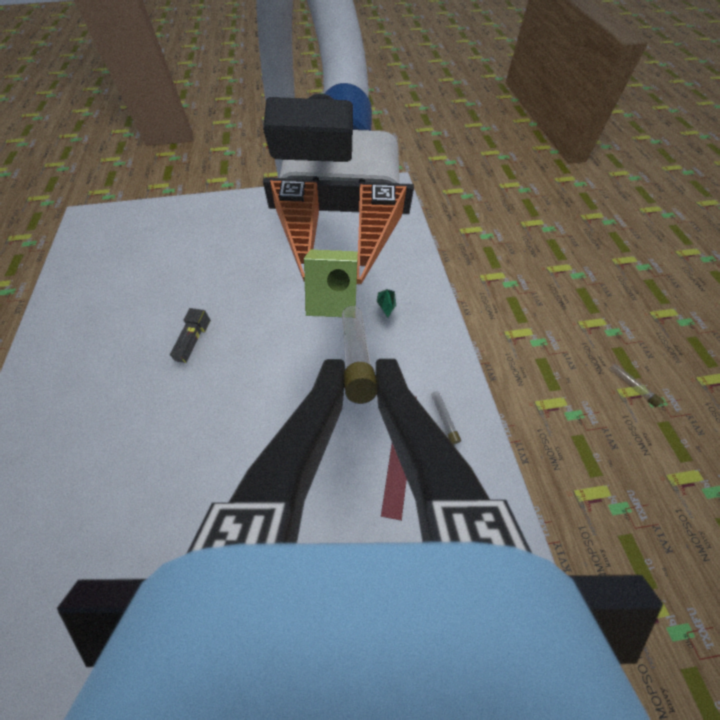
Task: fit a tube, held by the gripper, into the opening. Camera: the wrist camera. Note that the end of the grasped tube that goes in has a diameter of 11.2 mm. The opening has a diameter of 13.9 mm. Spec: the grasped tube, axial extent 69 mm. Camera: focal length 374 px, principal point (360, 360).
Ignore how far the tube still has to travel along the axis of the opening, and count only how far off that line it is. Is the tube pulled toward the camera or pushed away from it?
pushed
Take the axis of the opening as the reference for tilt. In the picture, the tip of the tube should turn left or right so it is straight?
right
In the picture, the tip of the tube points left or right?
left
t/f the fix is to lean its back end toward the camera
true
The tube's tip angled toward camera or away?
toward
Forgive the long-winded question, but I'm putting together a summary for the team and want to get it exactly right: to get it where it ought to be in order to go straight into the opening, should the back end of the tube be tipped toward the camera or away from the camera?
Toward
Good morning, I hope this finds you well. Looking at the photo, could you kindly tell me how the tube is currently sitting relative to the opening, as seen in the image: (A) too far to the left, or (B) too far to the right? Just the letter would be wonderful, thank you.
B
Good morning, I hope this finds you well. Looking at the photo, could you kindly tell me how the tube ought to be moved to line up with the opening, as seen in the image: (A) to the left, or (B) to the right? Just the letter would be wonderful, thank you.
A
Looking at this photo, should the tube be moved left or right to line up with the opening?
It should be moved left.
